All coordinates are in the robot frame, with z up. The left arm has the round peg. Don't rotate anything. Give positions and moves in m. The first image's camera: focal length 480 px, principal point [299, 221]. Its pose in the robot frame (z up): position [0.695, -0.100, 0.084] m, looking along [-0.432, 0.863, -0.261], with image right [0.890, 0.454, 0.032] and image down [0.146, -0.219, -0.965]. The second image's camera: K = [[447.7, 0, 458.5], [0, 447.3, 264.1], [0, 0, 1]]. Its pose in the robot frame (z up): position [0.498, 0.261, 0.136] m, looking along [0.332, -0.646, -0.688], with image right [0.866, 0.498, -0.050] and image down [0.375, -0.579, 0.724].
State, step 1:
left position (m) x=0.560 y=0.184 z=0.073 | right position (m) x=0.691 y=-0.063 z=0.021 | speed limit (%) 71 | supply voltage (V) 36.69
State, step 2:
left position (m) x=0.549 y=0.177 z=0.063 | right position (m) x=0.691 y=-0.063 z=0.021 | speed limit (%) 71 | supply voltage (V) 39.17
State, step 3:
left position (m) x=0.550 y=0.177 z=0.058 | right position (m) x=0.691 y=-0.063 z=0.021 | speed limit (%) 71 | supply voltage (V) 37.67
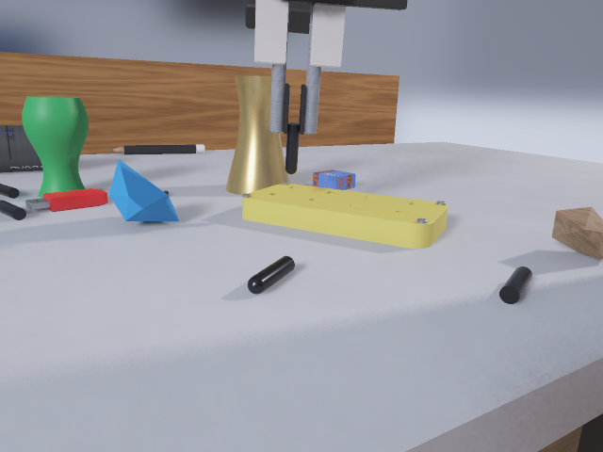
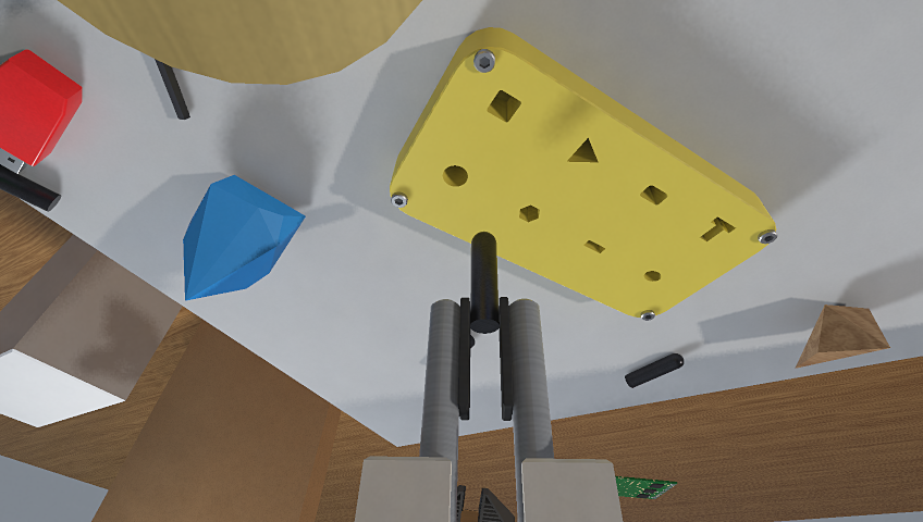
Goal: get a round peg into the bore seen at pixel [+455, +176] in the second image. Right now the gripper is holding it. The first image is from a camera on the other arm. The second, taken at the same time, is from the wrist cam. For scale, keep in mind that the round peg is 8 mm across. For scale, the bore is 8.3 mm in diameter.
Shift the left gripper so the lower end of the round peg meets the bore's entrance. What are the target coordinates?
x=0.536 y=0.181 z=0.042
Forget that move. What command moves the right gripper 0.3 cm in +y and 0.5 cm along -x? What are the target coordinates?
x=0.686 y=-0.060 z=0.021
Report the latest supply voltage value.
37.67 V
